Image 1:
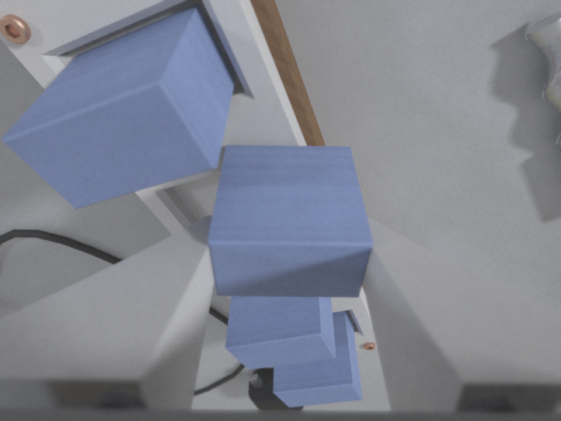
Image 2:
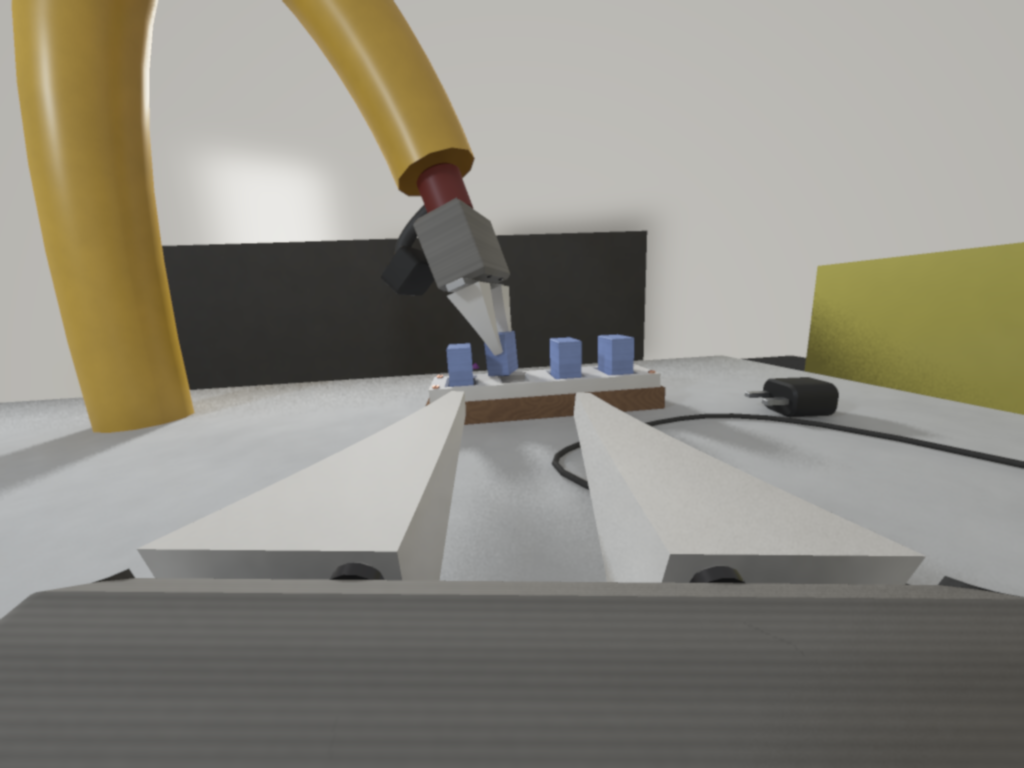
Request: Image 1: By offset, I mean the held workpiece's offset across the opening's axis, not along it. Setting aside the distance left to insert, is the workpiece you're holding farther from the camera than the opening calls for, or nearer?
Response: Nearer
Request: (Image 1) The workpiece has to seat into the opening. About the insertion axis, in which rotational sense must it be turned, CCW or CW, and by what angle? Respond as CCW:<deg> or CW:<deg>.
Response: CCW:21
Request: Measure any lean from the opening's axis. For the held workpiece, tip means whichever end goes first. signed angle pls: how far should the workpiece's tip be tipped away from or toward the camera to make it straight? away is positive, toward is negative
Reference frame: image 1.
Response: -3°
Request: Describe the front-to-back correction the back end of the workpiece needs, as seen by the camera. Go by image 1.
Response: Leaning away from the camera
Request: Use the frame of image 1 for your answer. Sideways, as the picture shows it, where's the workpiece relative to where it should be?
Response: Too far right
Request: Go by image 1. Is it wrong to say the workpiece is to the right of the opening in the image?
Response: No
